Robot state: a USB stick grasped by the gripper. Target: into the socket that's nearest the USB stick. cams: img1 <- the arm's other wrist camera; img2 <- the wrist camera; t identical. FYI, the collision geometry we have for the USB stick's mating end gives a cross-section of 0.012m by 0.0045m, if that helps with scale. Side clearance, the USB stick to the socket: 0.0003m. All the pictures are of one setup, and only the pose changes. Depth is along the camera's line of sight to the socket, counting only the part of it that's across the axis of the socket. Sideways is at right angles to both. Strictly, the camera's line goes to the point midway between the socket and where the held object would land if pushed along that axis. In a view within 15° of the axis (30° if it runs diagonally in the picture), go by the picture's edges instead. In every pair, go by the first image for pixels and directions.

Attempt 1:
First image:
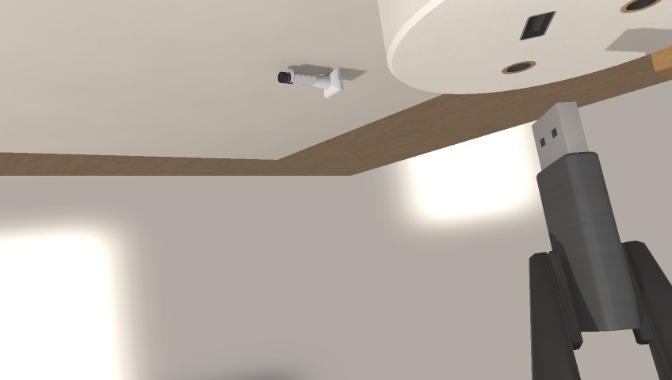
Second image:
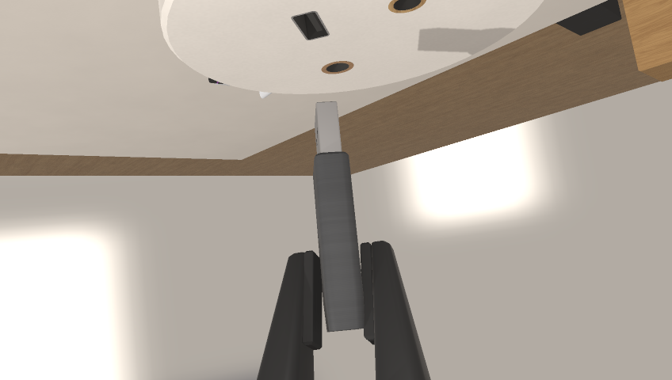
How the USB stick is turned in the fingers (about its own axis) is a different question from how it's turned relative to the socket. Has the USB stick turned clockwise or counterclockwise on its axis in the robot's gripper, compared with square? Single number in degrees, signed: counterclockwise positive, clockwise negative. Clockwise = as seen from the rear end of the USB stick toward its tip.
-21
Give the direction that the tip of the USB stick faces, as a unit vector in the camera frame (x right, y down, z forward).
[-0.09, -0.95, 0.29]

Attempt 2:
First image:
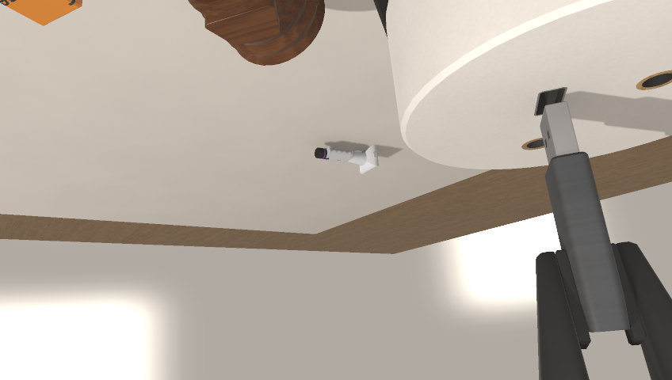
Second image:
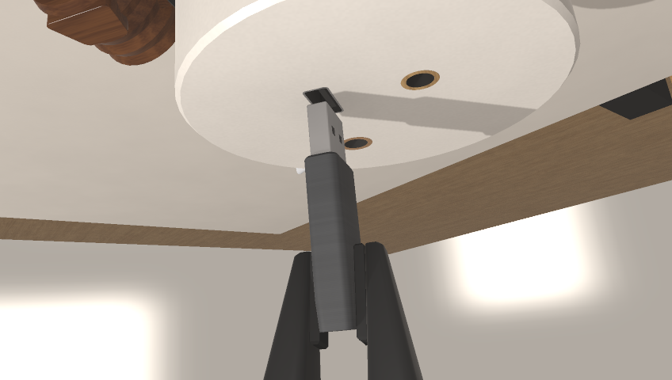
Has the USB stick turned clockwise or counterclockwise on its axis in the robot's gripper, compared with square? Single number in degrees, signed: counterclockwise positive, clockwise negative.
0
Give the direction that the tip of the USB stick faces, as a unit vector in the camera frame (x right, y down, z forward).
[-0.09, -0.95, 0.29]

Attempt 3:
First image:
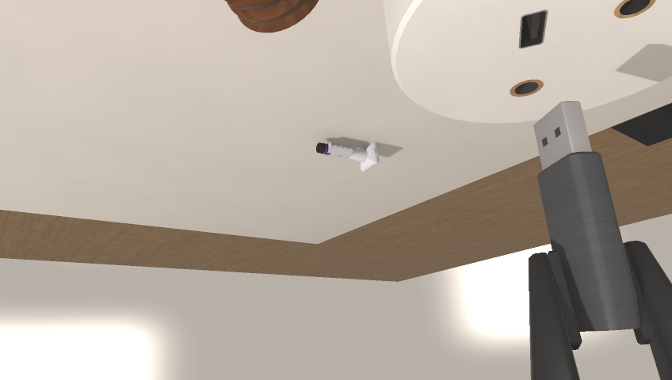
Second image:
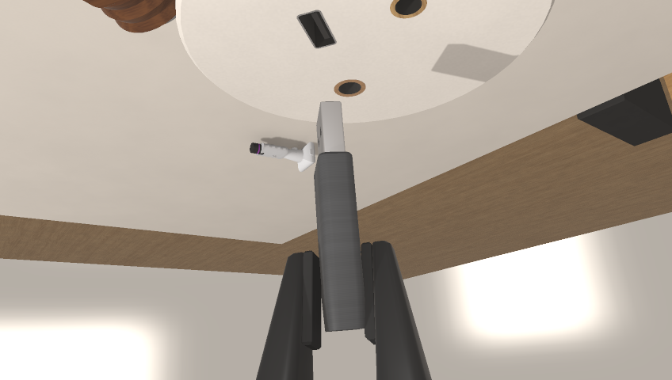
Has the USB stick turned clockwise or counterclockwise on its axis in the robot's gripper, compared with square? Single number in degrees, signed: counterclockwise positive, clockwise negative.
-24
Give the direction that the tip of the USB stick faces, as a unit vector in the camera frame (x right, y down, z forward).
[-0.07, -0.95, 0.29]

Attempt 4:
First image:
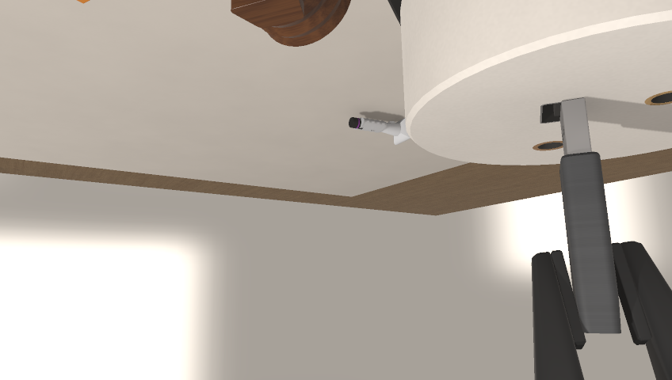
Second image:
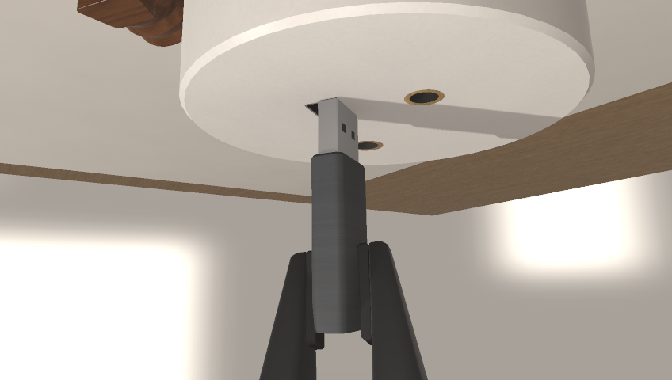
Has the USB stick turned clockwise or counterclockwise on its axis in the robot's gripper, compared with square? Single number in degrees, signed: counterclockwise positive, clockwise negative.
6
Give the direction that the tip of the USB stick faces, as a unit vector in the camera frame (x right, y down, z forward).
[-0.02, -0.98, 0.21]
